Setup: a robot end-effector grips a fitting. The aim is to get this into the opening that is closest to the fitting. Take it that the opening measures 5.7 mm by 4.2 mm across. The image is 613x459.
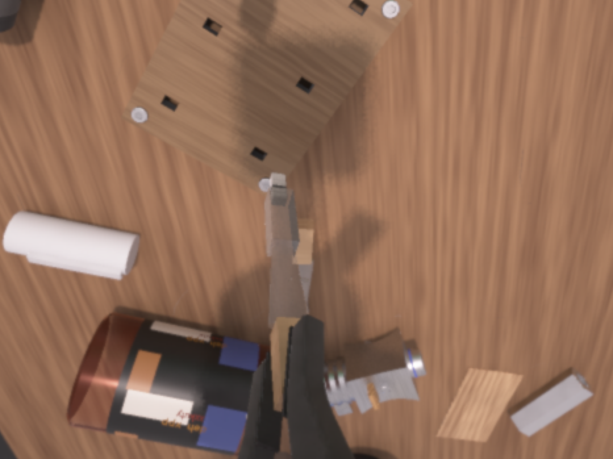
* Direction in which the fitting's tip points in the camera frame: [-0.13, -0.58, 0.81]
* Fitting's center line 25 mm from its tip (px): (281, 223)

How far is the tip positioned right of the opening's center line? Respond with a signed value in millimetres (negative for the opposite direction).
8.4

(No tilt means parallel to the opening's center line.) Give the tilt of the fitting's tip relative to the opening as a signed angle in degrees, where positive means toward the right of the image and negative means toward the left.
-9°
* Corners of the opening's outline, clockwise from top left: (255, 146), (268, 153), (262, 161), (249, 154)

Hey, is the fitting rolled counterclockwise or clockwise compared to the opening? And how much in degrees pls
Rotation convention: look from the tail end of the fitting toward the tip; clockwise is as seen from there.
18 deg counterclockwise

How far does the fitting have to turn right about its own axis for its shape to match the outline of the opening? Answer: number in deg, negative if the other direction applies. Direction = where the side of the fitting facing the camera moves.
18

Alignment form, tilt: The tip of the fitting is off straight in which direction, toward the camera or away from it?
The tip is off straight by 8° toward the camera.

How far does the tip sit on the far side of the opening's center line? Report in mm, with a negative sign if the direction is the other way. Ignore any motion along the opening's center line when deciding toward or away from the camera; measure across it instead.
2.2

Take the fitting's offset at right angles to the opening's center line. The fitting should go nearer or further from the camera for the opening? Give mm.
Nearer, 2.2 mm.
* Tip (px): (277, 176)
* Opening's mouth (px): (258, 153)

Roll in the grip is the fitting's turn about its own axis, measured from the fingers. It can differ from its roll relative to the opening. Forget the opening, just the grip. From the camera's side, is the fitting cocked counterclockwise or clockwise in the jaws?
counterclockwise

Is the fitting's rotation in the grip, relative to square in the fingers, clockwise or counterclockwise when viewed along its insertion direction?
Counterclockwise
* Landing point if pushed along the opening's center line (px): (279, 163)
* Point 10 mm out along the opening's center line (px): (255, 166)
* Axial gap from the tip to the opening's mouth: 10.8 mm
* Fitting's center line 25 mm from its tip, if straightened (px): (271, 214)

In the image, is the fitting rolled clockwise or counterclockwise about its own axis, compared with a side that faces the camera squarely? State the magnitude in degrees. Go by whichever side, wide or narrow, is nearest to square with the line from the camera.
17 deg clockwise
